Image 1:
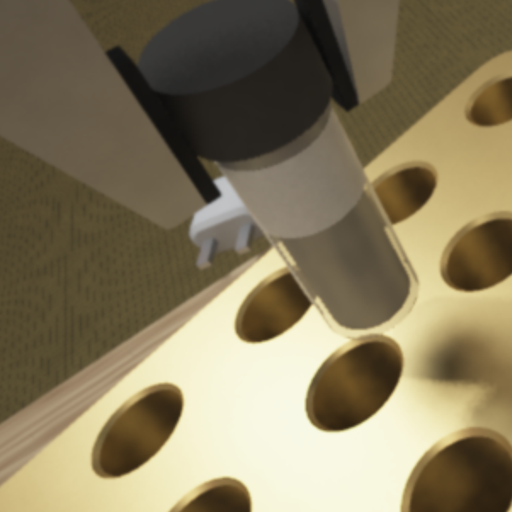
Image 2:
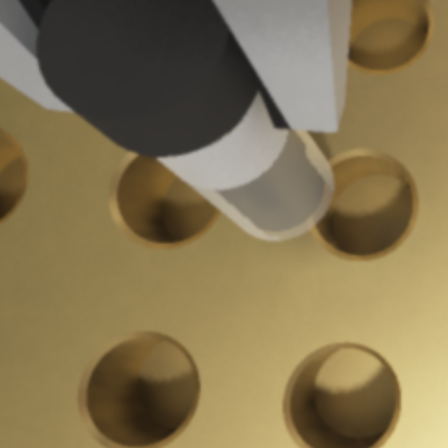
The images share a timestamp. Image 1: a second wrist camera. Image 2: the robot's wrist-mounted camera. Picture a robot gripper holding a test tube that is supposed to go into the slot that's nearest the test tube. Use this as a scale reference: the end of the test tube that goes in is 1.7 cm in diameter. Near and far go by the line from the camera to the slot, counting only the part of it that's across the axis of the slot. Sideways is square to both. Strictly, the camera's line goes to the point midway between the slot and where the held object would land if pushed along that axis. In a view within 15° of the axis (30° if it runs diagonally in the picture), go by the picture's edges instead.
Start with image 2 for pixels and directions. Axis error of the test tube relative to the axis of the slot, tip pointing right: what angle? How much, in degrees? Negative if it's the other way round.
5
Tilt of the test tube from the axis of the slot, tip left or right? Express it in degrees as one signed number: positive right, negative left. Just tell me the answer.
5
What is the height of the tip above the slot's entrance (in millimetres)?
10.7
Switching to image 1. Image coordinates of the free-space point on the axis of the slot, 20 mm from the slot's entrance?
[289, 316]
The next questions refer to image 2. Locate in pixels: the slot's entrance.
[362, 204]
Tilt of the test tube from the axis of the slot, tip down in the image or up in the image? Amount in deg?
10° down
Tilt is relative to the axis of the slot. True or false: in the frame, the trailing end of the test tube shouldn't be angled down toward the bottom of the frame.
False
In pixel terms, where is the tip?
[282, 191]
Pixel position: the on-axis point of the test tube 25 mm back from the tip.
[232, 137]
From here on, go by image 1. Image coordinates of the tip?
[373, 299]
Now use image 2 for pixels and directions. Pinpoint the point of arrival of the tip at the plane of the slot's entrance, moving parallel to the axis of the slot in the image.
[295, 198]
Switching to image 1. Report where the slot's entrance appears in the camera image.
[353, 381]
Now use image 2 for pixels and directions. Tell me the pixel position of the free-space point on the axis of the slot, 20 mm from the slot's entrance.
[346, 190]
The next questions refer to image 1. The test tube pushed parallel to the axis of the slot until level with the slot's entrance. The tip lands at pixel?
[402, 333]
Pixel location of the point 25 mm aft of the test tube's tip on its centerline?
[318, 206]
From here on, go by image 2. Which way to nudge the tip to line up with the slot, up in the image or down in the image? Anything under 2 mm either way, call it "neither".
neither
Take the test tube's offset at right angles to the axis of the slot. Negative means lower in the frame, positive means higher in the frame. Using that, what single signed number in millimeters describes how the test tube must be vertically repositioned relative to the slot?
-0.9 mm
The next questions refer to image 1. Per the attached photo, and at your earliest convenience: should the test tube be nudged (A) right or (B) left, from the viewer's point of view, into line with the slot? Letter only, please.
B
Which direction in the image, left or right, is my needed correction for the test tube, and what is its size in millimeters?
Left, 11.5 mm
